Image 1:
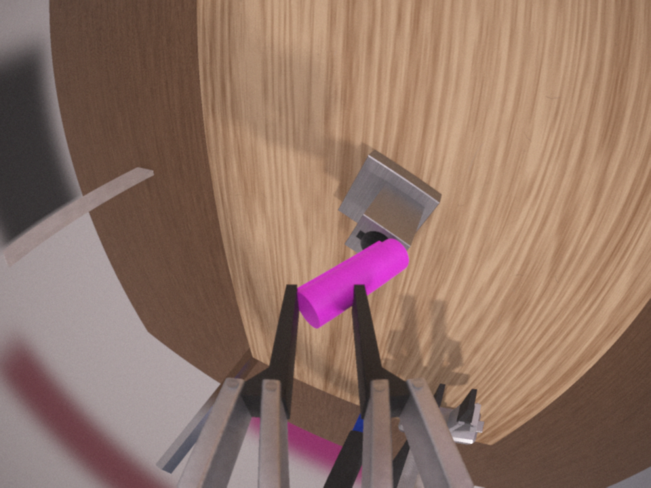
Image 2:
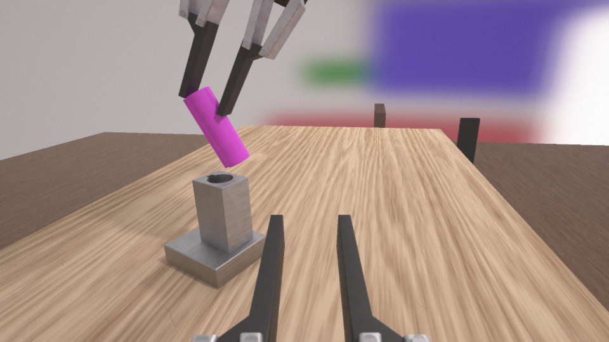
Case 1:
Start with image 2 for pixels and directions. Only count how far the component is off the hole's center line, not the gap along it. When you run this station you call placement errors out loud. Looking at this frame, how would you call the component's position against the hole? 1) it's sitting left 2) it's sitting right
2
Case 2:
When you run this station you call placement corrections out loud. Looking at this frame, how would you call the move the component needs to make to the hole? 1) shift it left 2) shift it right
1
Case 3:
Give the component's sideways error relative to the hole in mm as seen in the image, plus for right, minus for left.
+19.0 mm
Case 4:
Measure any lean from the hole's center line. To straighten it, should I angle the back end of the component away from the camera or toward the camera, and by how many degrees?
Toward the camera, 8 degrees
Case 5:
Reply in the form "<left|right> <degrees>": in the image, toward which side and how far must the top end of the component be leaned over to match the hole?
right 25
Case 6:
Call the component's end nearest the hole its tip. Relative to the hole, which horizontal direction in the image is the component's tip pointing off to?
Right
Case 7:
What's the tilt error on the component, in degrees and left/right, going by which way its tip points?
25° right
